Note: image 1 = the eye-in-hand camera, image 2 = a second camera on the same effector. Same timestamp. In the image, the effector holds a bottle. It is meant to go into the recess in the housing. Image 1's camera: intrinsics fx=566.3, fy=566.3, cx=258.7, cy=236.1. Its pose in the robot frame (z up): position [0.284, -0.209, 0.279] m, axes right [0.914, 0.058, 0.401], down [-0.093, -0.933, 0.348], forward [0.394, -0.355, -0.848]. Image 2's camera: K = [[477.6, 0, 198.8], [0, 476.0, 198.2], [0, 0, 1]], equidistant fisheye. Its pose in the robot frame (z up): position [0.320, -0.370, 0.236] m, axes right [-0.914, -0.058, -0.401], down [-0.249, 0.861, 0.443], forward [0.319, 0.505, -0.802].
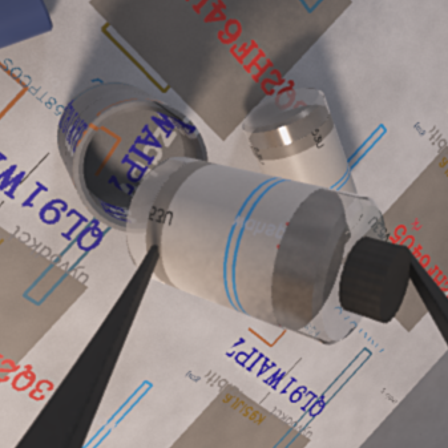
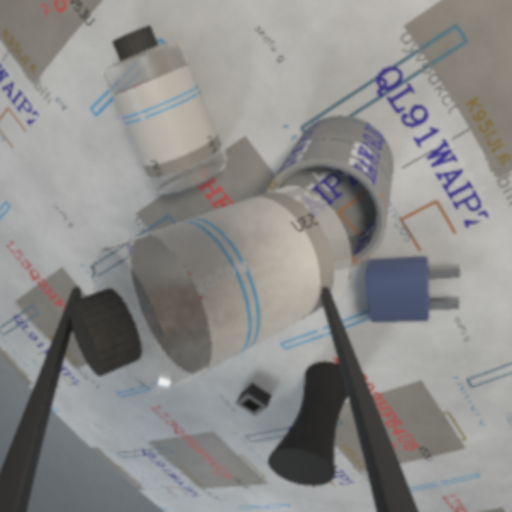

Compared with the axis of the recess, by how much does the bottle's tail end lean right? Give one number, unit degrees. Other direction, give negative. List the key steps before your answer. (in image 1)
Leading end at [169, 217]
50 mm back along its center line: [289, 253]
If it were straight, that would be at [217, 275]
The difference has a component of 83.9 px right
At about 3.22 px/mm, that's 83.9 / 3.22 = 26.1 mm
Its tail end leans asin(26.1 / 50) = 31° that way, so its leading end points left
Answer: 31
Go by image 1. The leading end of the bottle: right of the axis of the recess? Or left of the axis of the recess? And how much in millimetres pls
0.2 mm right
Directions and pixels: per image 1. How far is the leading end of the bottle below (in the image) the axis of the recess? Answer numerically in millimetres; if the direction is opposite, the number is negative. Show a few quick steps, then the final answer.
Leading end at [169, 217], recess at [143, 169]
Gap along the axis ≈ 34.7 mm
Pushed straight in, it lands at [146, 190]
Its miss has a component of 20.7 px down in the image
Scale that way ≈ 2.42 px/mm
Offset = 20.7 / 2.42 = 8.6 mm
Answer: 8.6
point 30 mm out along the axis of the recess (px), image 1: [163, 190]
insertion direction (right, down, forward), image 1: [-0.40, -0.35, 0.85]
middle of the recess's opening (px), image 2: [323, 218]
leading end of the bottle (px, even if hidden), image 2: [307, 244]
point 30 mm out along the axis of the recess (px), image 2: [307, 257]
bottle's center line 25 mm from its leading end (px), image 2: [253, 268]
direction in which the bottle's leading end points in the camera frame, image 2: [0.82, -0.26, 0.51]
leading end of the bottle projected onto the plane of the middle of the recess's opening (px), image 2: [325, 200]
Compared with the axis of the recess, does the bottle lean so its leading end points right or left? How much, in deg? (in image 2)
31° right
